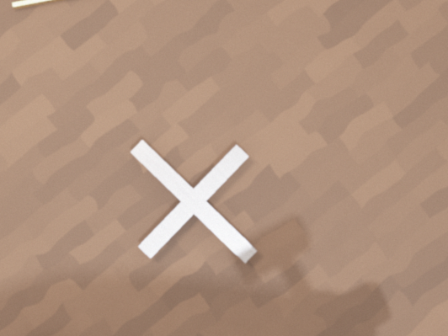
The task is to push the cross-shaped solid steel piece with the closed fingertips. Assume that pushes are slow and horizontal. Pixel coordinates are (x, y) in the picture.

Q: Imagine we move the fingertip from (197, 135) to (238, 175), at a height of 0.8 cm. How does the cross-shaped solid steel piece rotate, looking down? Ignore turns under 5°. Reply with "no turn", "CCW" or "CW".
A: CW
